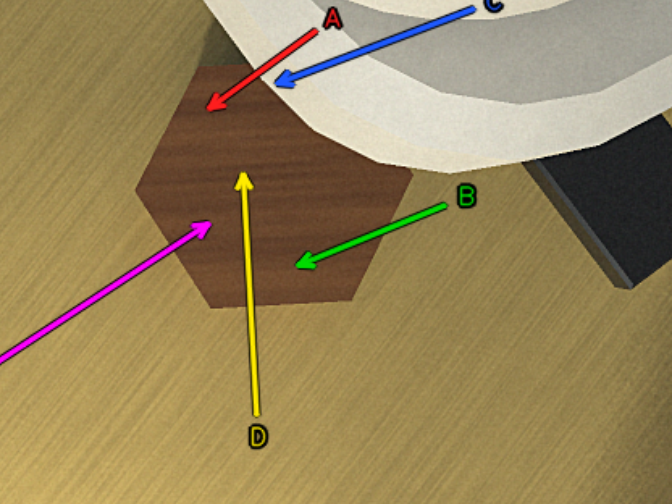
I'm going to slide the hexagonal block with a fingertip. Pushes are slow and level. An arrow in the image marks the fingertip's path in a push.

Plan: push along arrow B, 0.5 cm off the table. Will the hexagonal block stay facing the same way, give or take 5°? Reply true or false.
false
